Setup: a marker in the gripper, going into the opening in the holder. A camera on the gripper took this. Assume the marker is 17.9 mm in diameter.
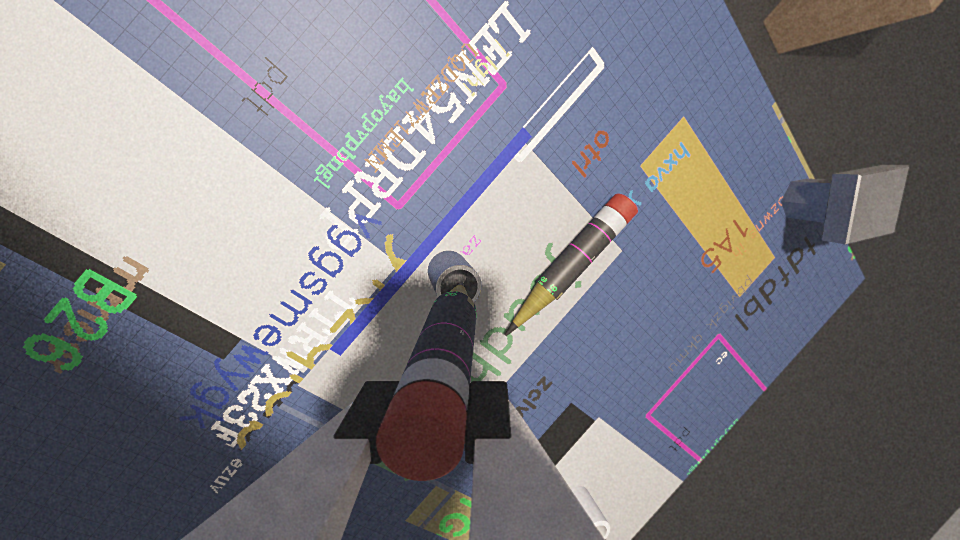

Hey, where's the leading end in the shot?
(461, 284)

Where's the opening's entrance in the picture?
(459, 287)

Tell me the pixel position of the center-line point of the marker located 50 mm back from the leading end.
(450, 325)

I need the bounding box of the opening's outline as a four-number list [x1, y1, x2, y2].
[440, 269, 477, 305]

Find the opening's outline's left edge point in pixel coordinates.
(440, 289)

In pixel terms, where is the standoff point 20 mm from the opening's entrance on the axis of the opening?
(468, 301)

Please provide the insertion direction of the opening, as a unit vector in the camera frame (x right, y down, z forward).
[-0.28, -0.27, 0.92]

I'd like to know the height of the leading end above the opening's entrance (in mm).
3.3 mm

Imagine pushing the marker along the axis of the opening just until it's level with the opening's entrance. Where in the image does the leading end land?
(460, 282)

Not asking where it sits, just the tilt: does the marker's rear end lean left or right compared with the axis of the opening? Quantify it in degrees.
Left, 16°

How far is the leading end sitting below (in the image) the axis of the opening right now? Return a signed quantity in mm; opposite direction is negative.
-2.9
